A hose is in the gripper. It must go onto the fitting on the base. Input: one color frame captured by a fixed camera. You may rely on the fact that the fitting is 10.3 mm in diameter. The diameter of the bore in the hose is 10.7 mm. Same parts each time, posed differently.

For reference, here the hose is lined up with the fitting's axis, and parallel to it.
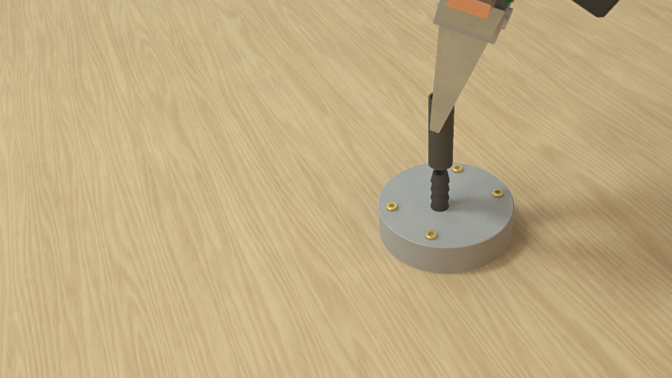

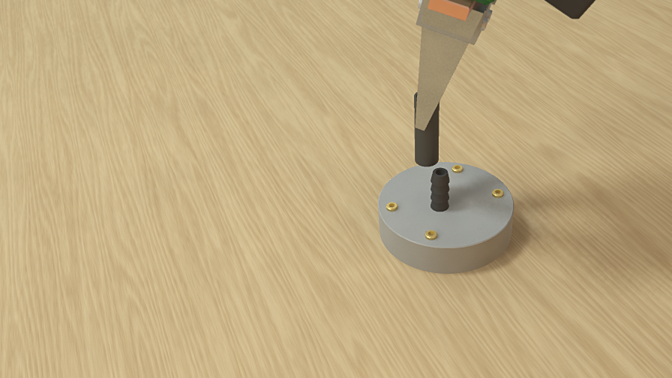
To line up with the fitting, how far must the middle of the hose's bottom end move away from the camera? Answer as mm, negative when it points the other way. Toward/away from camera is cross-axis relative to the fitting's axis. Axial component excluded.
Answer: -9.7

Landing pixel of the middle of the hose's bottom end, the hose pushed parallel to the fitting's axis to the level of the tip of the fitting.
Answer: [426, 161]

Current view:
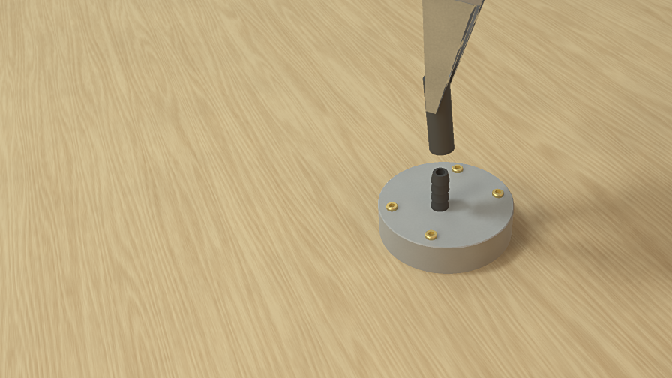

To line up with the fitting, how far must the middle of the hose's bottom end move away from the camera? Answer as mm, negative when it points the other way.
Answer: 4.6

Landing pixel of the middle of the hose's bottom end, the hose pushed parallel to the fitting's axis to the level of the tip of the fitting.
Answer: [441, 177]

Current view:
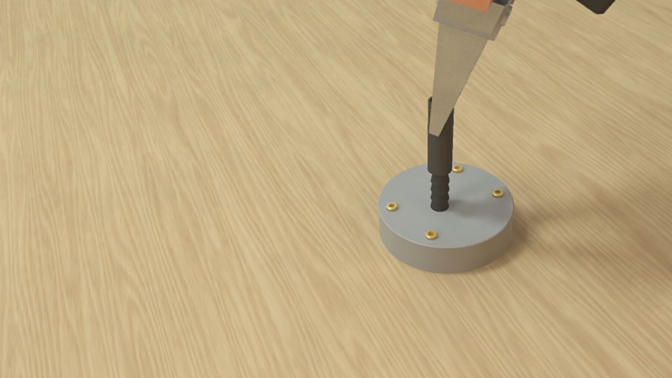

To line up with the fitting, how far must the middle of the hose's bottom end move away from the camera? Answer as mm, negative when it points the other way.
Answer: 4.1

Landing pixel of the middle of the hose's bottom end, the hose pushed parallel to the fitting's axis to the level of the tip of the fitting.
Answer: [439, 176]

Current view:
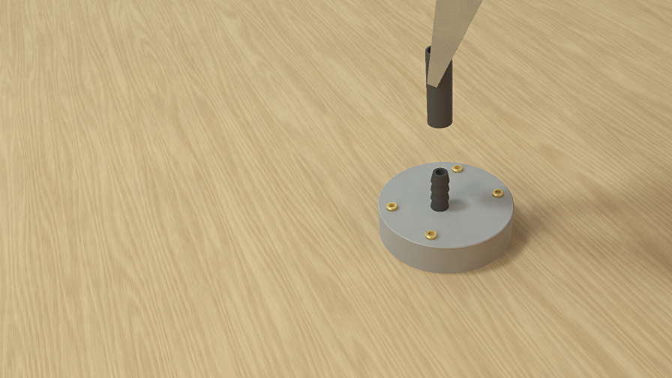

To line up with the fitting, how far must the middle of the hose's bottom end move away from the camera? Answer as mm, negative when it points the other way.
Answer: -4.0

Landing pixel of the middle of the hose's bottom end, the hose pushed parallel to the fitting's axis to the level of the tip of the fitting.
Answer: [439, 167]

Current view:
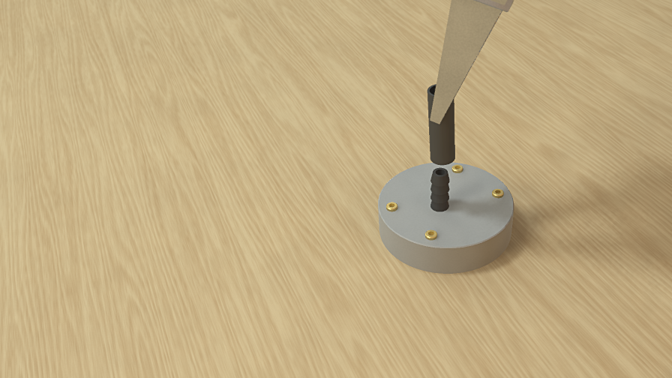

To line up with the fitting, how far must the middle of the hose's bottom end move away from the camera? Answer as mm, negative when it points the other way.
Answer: 3.3

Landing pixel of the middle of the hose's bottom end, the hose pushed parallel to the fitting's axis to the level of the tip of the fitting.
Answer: [442, 176]

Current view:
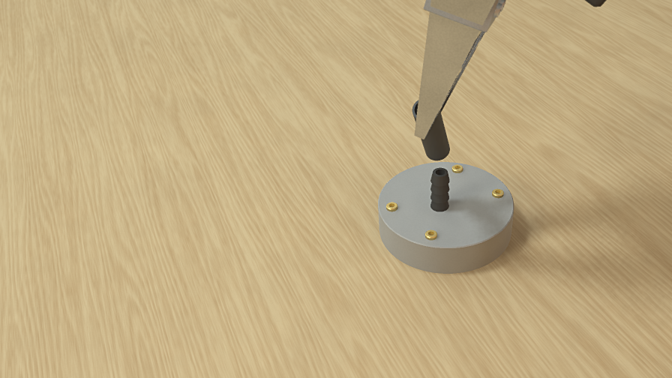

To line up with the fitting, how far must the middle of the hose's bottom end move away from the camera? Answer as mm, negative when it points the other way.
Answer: -0.4

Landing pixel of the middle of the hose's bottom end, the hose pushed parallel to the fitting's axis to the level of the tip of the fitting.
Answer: [437, 171]
